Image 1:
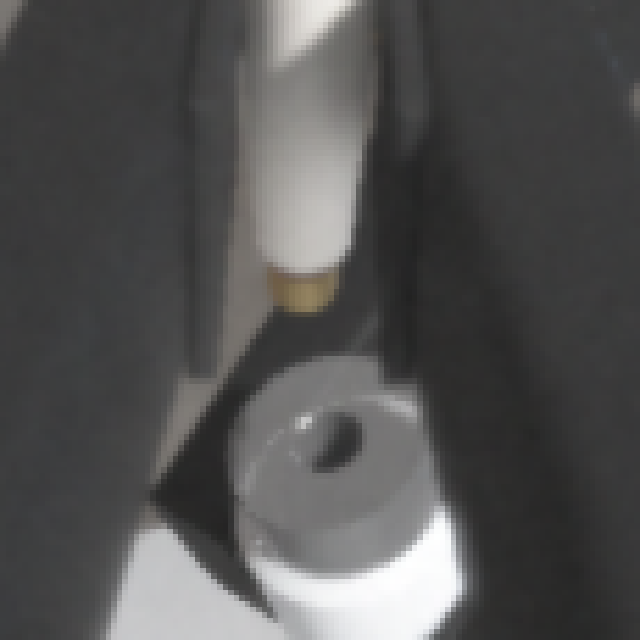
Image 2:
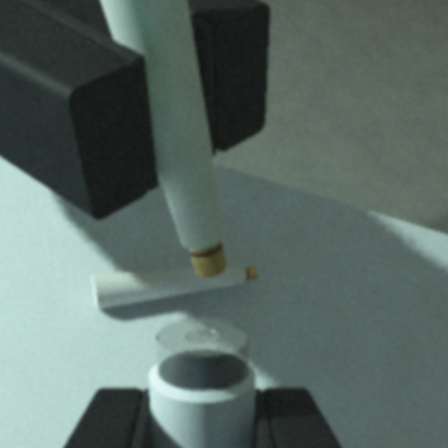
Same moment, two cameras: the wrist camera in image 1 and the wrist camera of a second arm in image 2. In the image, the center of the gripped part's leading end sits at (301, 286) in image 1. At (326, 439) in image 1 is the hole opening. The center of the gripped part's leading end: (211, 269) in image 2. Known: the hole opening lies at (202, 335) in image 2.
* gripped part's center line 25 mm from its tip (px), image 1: (309, 25)
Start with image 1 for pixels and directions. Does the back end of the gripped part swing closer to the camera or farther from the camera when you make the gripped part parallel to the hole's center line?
farther
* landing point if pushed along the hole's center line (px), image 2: (210, 346)
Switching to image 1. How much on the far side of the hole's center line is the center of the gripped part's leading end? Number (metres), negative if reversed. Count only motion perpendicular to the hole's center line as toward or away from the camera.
+0.003
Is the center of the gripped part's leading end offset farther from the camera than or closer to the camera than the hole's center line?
farther
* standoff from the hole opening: 0.013 m
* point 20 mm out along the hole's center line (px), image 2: (202, 213)
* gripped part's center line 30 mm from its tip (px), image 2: (157, 51)
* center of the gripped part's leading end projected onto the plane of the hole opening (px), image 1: (346, 393)
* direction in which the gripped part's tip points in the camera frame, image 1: [-0.02, 0.76, 0.65]
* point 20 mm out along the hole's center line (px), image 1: (249, 265)
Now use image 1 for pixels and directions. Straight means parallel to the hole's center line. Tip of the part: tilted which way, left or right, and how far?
16° to the left
